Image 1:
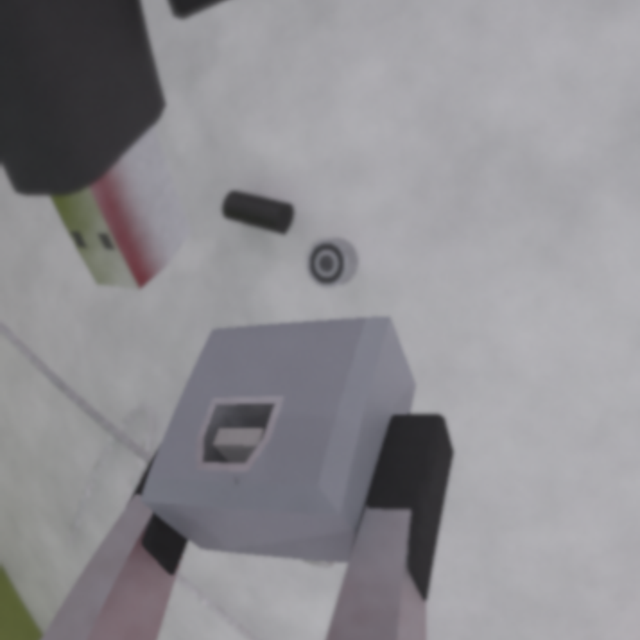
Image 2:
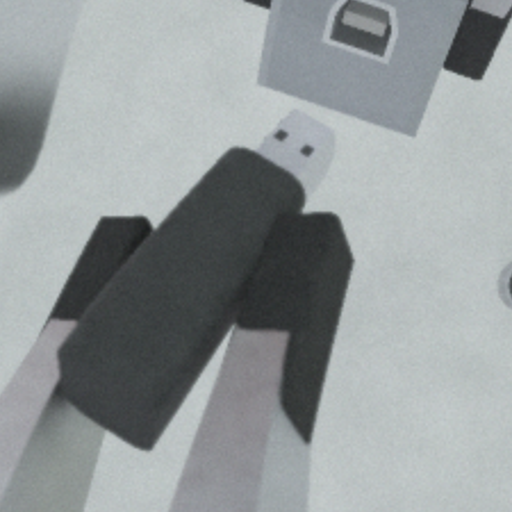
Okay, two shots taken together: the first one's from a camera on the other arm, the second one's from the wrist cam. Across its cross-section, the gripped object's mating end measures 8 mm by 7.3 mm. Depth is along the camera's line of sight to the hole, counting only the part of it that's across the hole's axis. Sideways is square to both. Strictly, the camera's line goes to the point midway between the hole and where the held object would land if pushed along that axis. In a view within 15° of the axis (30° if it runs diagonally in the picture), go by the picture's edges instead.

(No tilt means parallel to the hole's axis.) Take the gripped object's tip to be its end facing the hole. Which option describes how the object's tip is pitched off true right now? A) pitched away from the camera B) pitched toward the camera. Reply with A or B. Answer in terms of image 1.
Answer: A
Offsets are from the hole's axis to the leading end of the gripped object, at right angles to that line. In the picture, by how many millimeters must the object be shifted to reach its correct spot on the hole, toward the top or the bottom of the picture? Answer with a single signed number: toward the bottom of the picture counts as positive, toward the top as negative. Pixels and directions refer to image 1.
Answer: +2.3 mm
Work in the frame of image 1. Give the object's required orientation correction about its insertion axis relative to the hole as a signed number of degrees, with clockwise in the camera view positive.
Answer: -6°
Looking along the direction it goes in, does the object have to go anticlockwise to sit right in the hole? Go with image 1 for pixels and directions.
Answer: Yes
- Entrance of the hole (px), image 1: (234, 432)
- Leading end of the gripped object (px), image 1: (139, 259)
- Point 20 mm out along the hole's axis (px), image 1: (139, 305)
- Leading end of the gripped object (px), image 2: (307, 139)
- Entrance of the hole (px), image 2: (362, 26)
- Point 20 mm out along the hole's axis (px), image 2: (321, 108)
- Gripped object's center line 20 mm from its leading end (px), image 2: (224, 241)
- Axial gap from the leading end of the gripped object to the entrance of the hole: 23.0 mm
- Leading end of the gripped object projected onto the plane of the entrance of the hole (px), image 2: (355, 40)
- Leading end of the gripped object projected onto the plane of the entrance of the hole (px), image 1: (244, 412)
